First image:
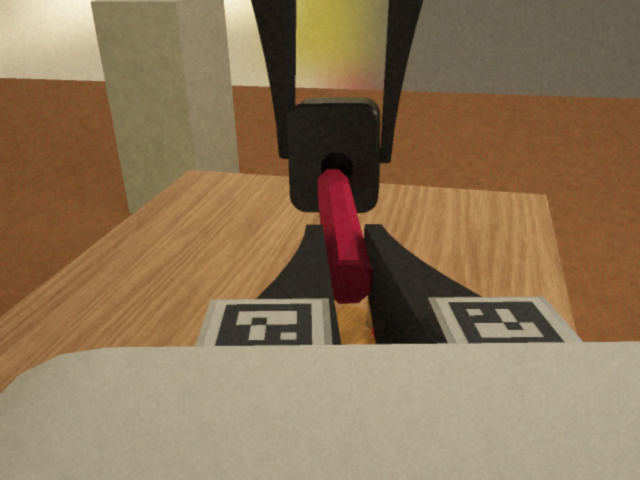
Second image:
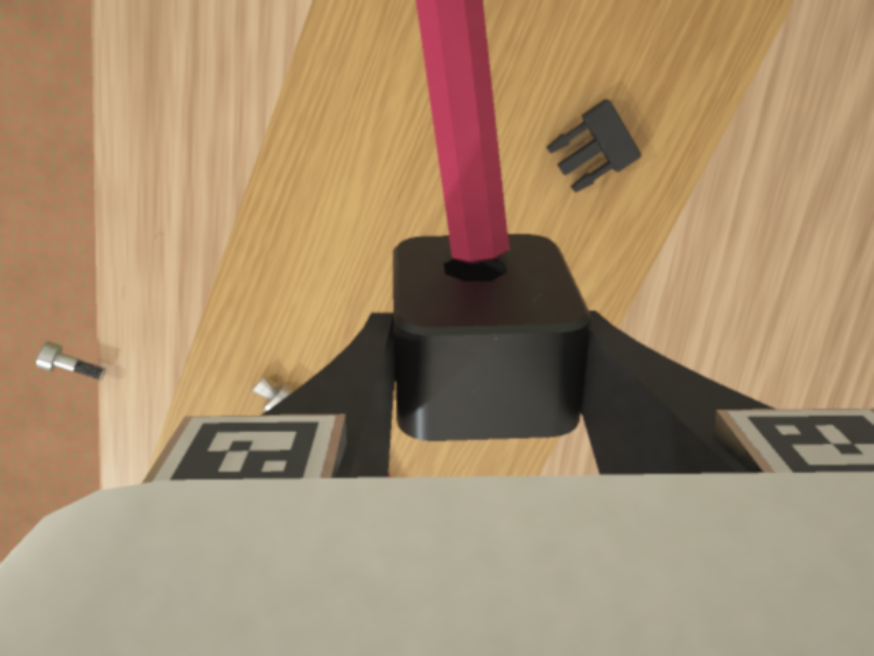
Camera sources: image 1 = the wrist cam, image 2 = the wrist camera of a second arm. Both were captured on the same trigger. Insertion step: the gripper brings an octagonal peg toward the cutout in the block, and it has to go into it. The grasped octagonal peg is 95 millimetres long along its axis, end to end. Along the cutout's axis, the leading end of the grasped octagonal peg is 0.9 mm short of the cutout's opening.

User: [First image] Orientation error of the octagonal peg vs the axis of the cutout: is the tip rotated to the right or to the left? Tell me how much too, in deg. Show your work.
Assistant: Tip at (332,183)
50 mm back along its center line: (339,224)
If it were straight, that would be at (317,219)
The difference has a component of 21.6 px to the right
At about 3.13 px/mm, that's 21.6 / 3.13 = 6.9 mm
Its rear end leans asin(6.9 / 50) = 8° that way, so its tip points to the left
Final answer: left, 8°
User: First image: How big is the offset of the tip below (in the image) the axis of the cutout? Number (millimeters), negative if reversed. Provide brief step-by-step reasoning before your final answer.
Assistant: Tip at (332,183), cutout at (336,168)
Gap along the axis ≈ 0.9 mm
Pushed straight in, it lands at (332,183)
Its miss has a component of 14.6 px toward the bottom of the picture
Scale that way ≈ 2.47 px/mm
Offset = 14.6 / 2.47 = 5.9 mm
Final answer: +5.9
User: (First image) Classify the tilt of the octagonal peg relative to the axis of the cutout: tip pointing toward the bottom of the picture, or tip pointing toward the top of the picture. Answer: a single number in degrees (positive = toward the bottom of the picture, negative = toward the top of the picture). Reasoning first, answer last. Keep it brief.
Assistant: Tip at (332,183)
50 mm back along its center line: (339,224)
If it were straight, that would be at (317,219)
The difference has a component of 4.1 px toward the bottom of the picture
At about 3.01 px/mm, that's 4.1 / 3.01 = 1.4 mm
Its rear end leans asin(1.4 / 50) = 2° that way, so its tip points toward the top of the picture
Final answer: -2
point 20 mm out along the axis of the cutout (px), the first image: (331,180)
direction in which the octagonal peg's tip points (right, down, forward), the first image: [-0.02, -0.35, 0.94]
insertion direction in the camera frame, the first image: [0.12, -0.32, 0.94]
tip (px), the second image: (480,252)
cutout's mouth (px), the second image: (475,268)
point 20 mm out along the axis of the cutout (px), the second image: (477,171)
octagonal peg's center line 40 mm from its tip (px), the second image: (455,52)
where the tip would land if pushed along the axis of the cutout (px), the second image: (480,256)
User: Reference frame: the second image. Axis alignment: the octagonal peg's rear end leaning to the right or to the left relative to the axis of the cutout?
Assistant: left
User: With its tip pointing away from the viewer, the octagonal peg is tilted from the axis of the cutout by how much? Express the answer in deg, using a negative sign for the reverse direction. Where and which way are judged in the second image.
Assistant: -1
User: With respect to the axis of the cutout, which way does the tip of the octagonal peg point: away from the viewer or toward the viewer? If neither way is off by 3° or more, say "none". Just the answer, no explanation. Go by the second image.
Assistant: none
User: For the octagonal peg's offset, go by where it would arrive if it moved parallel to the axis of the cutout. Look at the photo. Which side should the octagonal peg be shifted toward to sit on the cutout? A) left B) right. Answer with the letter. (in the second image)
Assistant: A
